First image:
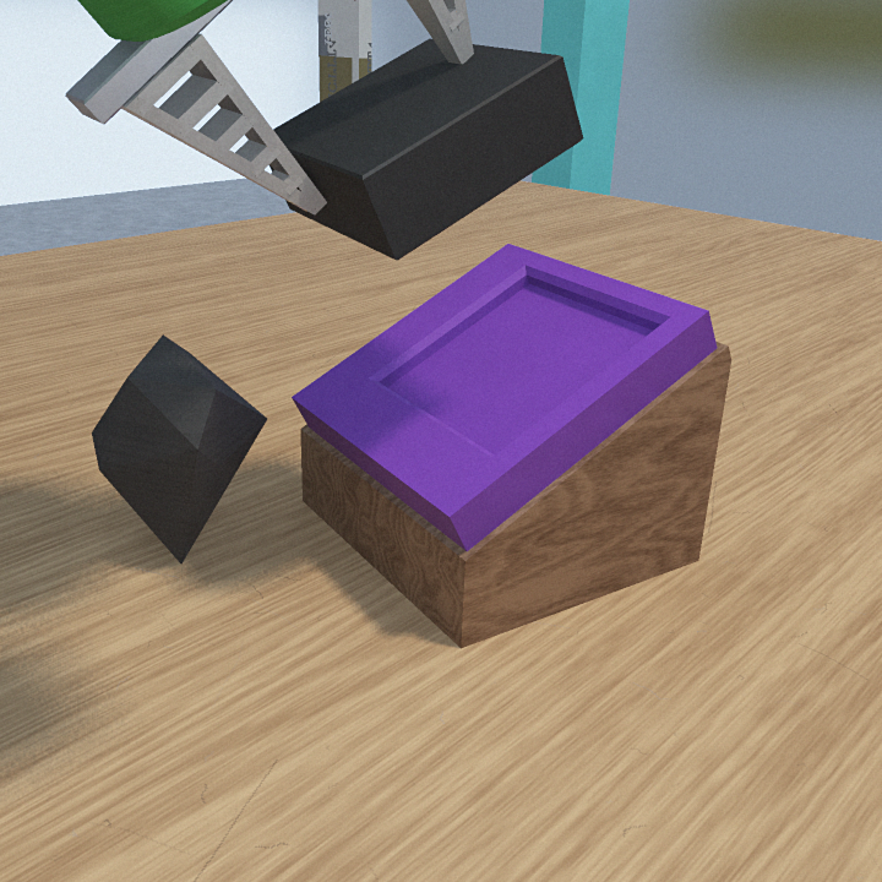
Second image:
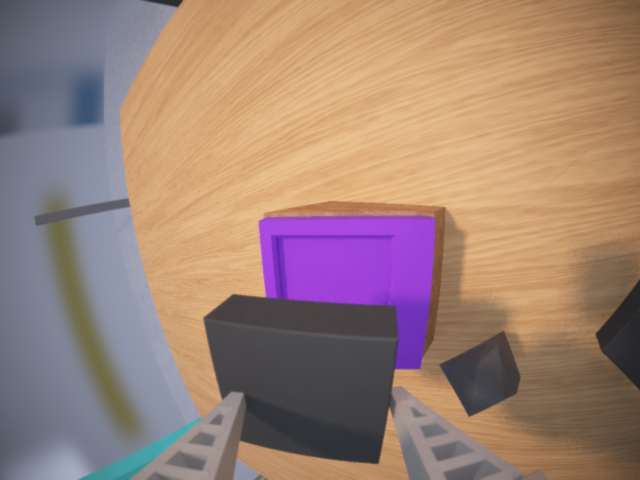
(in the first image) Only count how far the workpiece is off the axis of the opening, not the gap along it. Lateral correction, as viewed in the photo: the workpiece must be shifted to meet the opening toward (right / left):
Right
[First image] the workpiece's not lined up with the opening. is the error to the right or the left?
to the left
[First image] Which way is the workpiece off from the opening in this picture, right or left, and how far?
Left, 4 mm
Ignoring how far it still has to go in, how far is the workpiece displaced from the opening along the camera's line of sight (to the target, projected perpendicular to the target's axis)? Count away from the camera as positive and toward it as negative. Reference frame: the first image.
+7 mm
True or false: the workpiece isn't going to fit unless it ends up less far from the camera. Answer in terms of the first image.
True
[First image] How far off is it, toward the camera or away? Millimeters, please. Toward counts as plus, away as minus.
-7 mm
